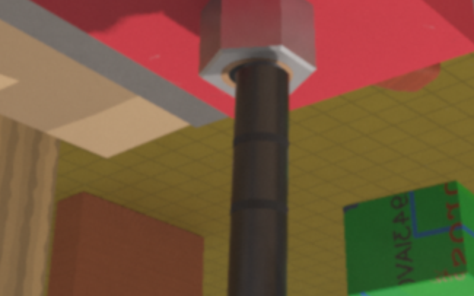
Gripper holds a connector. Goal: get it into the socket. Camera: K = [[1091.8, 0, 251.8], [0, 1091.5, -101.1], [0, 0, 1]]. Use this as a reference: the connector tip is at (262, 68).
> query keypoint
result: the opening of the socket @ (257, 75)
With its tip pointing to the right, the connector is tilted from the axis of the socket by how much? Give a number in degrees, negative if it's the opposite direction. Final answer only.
2
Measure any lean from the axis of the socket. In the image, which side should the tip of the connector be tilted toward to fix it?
Left
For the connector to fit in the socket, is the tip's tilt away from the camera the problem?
No
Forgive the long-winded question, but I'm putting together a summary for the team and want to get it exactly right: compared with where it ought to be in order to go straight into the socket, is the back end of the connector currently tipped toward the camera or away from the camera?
Away
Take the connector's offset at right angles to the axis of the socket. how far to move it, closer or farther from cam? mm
farther, 4.5 mm
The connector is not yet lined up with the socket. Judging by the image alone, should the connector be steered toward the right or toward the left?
Toward the left
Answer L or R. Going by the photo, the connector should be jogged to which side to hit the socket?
L
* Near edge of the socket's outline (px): (256, 61)
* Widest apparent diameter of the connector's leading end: 38 px
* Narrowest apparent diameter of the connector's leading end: 15 px
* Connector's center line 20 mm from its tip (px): (258, 240)
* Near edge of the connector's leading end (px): (262, 60)
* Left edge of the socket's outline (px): (228, 75)
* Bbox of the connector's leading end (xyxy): [244, 60, 281, 75]
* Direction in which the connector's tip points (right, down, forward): [0.03, -0.84, 0.54]
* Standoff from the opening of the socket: 1.5 mm
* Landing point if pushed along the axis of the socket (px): (262, 57)
